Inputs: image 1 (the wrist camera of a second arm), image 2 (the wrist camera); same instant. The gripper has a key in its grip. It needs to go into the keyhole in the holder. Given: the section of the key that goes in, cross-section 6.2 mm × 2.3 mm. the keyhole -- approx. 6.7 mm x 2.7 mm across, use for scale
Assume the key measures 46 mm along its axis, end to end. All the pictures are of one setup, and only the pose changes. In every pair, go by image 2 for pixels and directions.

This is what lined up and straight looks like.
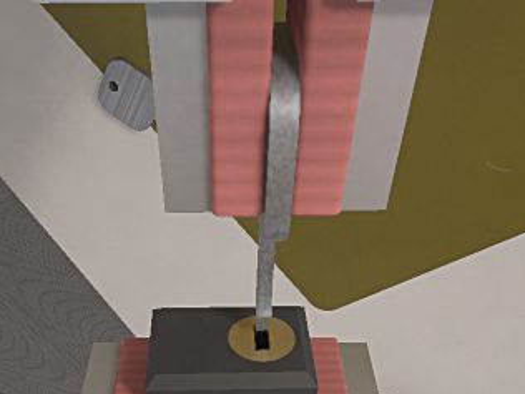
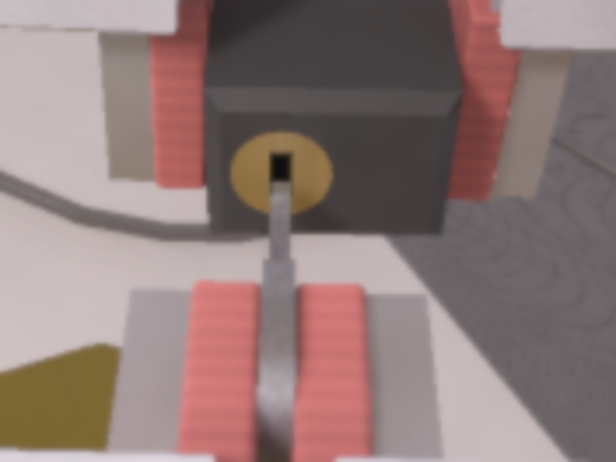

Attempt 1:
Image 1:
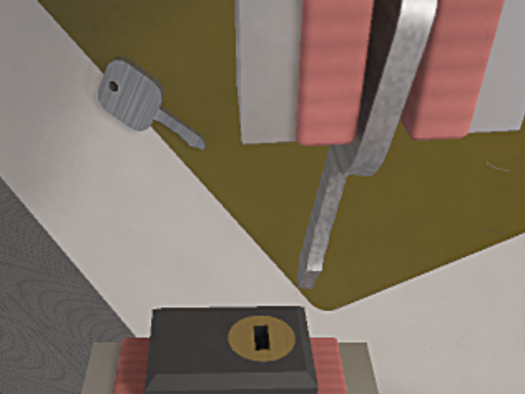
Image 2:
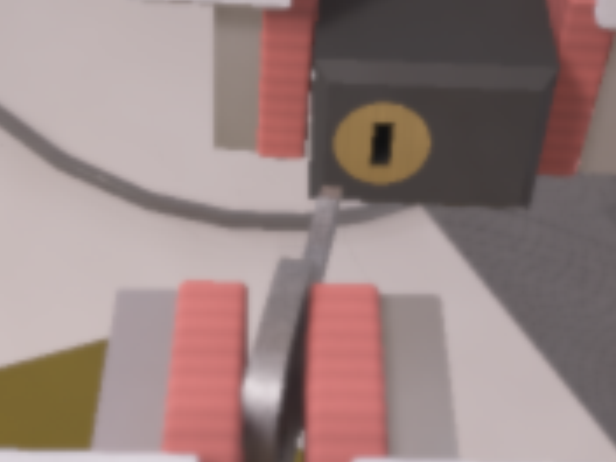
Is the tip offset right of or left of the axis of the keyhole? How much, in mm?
left, 6.1 mm
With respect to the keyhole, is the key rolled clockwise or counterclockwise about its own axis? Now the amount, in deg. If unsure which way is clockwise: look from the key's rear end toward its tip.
0.0°
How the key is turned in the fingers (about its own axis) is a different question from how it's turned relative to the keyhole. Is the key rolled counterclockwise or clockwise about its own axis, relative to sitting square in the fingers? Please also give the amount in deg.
clockwise, 0.1°
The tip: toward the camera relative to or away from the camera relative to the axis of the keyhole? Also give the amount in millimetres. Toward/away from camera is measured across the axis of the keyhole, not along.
toward, 2.5 mm
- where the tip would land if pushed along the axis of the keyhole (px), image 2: (334, 128)

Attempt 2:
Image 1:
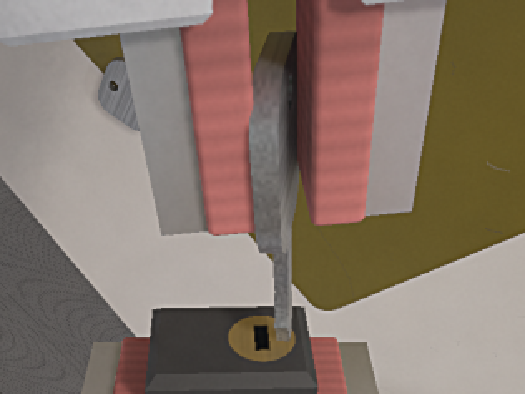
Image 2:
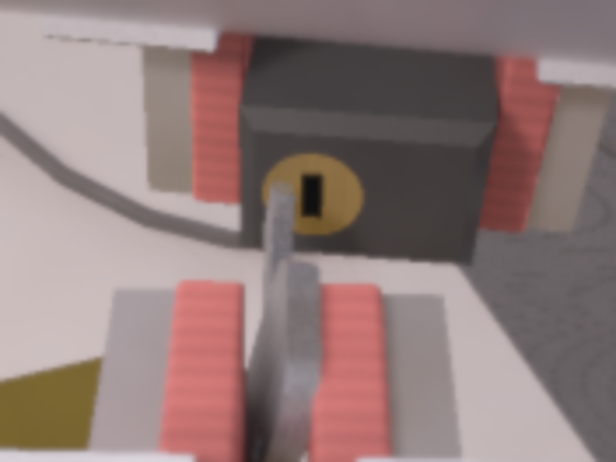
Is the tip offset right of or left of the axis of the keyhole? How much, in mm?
left, 3.9 mm
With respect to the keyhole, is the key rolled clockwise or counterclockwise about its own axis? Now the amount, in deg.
clockwise, 12.1°
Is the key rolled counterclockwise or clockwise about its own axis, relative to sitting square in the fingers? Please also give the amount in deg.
clockwise, 12.1°
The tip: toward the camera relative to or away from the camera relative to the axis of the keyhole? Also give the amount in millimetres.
toward, 2.2 mm
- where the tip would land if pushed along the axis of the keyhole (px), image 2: (282, 176)
